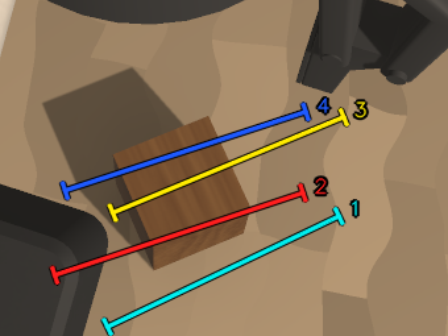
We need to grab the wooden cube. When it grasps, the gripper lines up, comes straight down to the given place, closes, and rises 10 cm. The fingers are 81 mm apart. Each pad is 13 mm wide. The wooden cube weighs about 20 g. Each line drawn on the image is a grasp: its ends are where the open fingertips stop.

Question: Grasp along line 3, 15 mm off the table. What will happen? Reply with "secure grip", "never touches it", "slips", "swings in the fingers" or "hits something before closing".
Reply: secure grip
